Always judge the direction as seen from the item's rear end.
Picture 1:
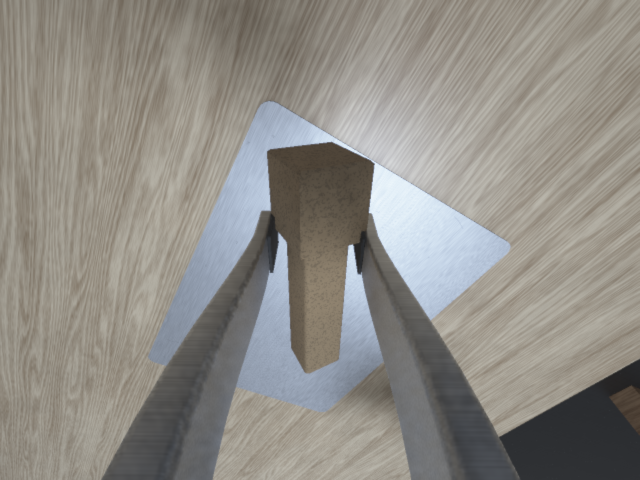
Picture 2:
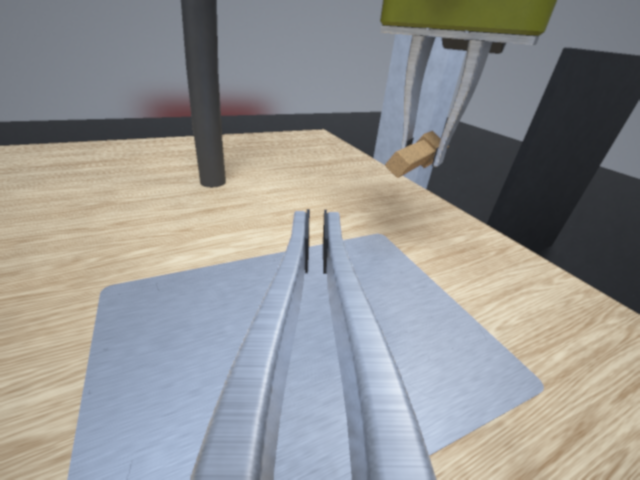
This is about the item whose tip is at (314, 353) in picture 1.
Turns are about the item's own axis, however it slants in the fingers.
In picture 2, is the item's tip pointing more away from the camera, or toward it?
Toward

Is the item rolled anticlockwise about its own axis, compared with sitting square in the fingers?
Yes

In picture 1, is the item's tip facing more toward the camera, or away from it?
Away
